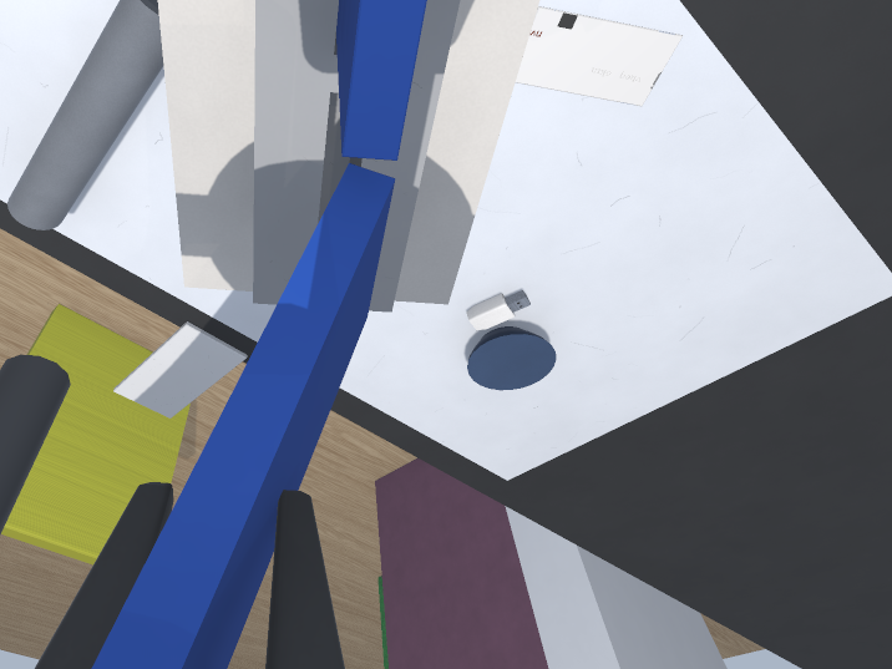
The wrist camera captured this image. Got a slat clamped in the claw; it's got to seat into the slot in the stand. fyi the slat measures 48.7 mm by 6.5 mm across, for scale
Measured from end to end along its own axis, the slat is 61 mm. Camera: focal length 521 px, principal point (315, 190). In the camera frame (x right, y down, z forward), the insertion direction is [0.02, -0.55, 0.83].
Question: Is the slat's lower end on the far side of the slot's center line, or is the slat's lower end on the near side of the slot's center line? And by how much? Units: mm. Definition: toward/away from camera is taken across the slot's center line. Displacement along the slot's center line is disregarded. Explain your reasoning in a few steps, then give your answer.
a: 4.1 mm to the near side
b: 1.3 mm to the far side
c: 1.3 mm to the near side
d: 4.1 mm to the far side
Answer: Leading end at (360, 256), slot at (337, 205)
Gap along the axis ≈ 21.2 mm
Pushed straight in, it lands at (355, 187)
Its miss has a component of 16.6 px to the near side
Scale that way ≈ 4.01 px/mm
Offset = 16.6 / 4.01 = 4.1 mm
Answer: a

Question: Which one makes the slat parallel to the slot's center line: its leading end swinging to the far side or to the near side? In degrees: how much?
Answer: Far side, 20°

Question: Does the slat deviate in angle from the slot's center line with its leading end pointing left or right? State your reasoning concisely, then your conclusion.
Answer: Leading end at (360, 256)
50 mm back along its center line: (210, 598)
If it were straight, that would be at (390, 624)
The difference has a component of 195.7 px left
At about 9.5 px/mm, that's 195.7 / 9.5 = 20.6 mm
Its tail end leans asin(20.6 / 50) = 24° that way, so its leading end points right
Answer: Right

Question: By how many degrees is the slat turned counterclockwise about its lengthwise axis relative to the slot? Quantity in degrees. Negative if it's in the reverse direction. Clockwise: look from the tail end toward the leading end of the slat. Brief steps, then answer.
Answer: Across its leading end, its midline runs from (342, 249) to (378, 263)
Matched to the slot, that would run from (342, 249) to (378, 263)
So it's rolled about 0°
Answer: 0

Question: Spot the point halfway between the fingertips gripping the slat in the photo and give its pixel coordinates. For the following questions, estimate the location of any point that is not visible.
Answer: (225, 496)

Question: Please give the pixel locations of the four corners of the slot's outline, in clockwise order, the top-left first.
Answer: (330, 92), (371, 95), (343, 292), (311, 290)

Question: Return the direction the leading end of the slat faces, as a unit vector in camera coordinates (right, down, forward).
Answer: [0.40, -0.75, 0.52]

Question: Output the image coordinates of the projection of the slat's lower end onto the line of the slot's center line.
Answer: (339, 275)
